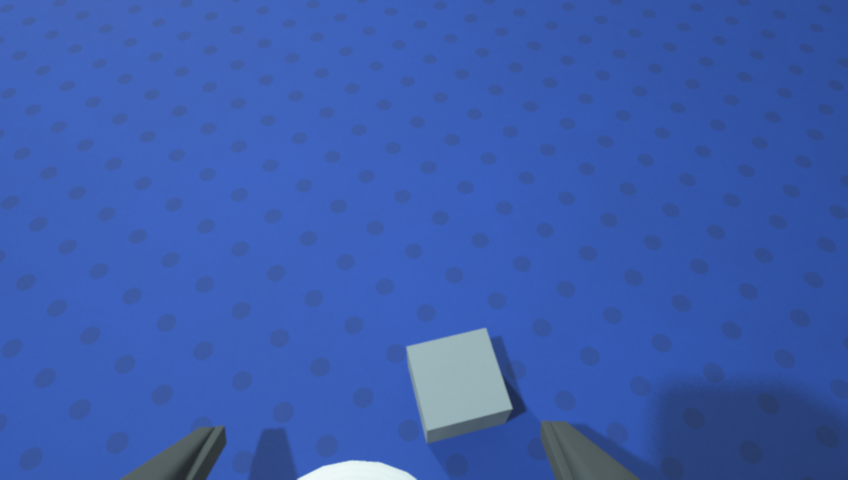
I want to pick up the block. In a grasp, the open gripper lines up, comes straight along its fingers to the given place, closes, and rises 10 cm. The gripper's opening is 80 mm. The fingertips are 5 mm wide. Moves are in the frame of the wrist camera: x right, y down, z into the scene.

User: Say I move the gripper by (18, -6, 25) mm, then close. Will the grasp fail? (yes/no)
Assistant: no
